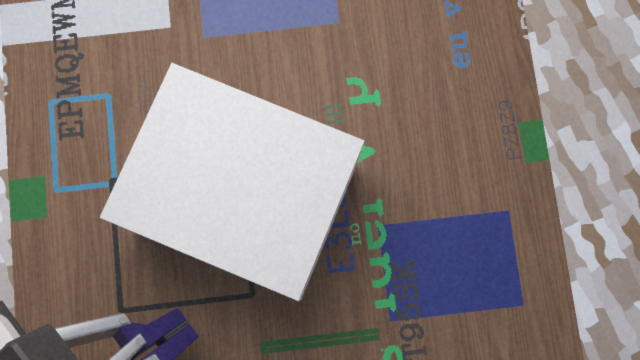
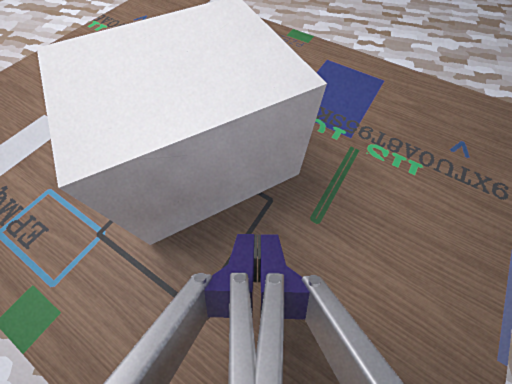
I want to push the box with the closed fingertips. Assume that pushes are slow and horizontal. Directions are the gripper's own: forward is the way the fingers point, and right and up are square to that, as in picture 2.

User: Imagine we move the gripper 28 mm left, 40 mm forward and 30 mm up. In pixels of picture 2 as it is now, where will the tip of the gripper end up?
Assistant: (214, 165)

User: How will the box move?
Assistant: It slides along with almost no turn.

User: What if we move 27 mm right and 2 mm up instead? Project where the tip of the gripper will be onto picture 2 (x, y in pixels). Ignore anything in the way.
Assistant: (309, 243)

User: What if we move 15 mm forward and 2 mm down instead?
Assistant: (257, 231)

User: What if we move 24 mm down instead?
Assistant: (256, 279)

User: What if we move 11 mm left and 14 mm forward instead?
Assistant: (238, 229)
